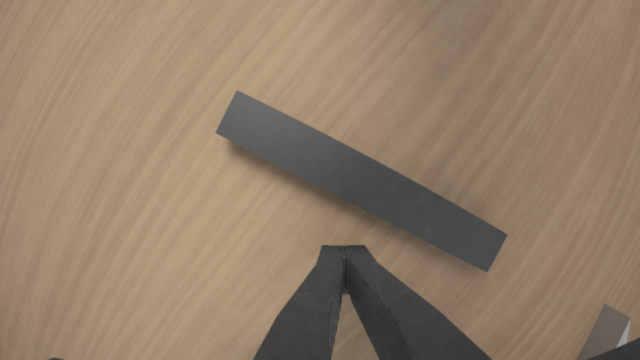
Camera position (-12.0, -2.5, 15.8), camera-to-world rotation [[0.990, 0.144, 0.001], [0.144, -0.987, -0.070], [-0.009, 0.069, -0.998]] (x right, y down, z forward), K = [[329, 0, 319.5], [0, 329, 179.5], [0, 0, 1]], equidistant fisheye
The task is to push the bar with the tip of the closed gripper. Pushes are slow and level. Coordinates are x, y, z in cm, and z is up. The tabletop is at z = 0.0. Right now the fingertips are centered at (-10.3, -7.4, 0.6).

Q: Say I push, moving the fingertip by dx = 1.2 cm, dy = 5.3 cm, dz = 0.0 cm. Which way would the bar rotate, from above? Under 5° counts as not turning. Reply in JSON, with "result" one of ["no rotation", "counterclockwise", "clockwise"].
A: {"result": "counterclockwise"}

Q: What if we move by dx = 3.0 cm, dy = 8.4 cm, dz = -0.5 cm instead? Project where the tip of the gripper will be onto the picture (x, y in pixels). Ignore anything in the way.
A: (427, 101)

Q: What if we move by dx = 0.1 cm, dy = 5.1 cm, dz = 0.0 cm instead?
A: (362, 157)

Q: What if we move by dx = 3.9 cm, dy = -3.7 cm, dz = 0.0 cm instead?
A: (404, 334)

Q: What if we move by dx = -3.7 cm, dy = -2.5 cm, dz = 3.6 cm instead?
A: (247, 332)
